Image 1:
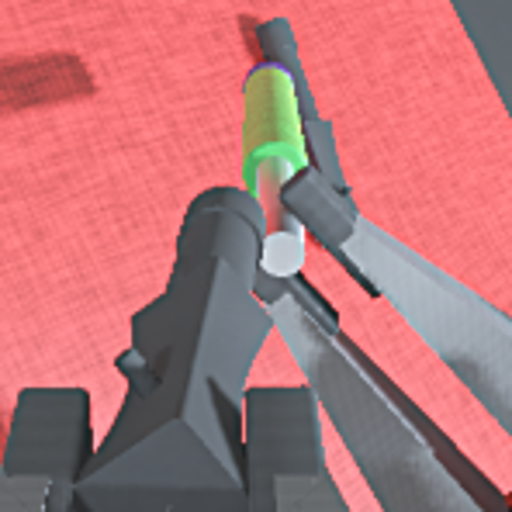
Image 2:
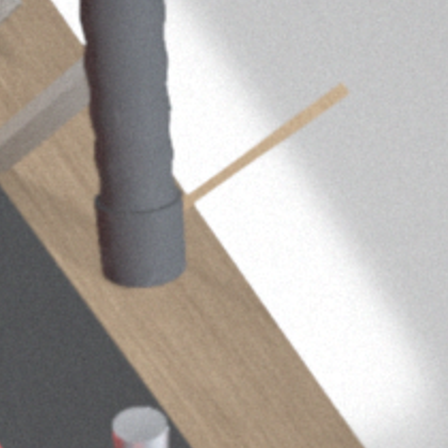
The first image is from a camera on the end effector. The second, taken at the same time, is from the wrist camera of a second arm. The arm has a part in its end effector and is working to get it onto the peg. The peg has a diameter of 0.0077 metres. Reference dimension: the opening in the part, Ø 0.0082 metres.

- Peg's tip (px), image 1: (281, 254)
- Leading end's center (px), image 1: (225, 224)
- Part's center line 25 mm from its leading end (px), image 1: (210, 283)
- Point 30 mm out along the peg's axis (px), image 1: (287, 325)
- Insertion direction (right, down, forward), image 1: [0.05, -0.26, 0.96]
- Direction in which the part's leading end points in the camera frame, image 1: [0.11, -0.26, 0.96]
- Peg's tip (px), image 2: (139, 424)
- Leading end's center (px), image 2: (144, 269)
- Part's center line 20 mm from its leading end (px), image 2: (132, 133)
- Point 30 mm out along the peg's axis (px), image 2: (129, 233)
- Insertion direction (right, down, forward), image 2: [0.03, 0.84, 0.54]
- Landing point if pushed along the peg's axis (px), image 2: (148, 366)
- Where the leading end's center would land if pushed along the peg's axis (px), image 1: (227, 191)
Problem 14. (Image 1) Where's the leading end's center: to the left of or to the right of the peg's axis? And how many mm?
8.8 mm left
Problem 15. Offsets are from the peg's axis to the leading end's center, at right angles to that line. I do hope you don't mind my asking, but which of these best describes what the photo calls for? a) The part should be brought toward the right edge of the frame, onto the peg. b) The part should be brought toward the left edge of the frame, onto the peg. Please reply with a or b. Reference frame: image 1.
a
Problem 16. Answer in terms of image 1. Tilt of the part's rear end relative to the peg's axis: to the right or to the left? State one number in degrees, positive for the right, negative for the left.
-3
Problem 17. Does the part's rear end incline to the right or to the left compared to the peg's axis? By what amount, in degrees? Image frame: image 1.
3° left
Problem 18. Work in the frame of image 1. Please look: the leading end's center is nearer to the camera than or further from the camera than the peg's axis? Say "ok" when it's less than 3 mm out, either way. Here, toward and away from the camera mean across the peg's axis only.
Nearer
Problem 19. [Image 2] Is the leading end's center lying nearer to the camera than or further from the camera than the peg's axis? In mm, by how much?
13.9 mm further
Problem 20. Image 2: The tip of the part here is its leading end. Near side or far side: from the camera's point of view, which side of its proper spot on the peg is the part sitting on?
Far side
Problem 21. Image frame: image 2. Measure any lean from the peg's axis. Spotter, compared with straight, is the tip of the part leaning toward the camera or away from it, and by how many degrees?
Toward the camera, 2°
